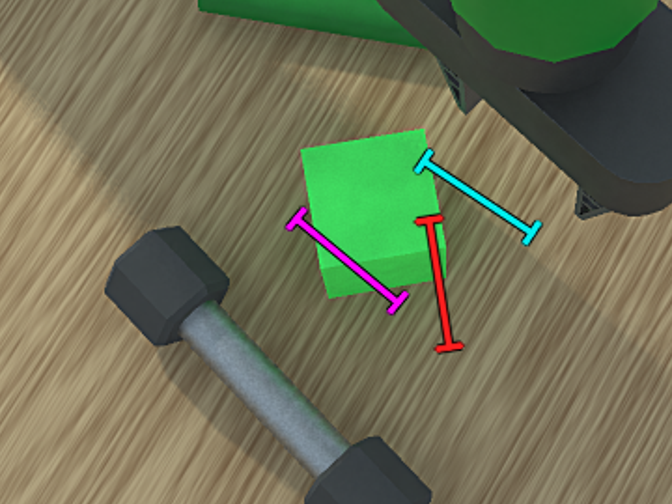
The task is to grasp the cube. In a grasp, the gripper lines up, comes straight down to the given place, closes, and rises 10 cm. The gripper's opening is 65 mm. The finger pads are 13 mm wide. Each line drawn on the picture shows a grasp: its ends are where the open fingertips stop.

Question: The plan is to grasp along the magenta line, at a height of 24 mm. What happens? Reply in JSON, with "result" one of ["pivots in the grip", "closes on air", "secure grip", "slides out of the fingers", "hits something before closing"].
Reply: {"result": "slides out of the fingers"}
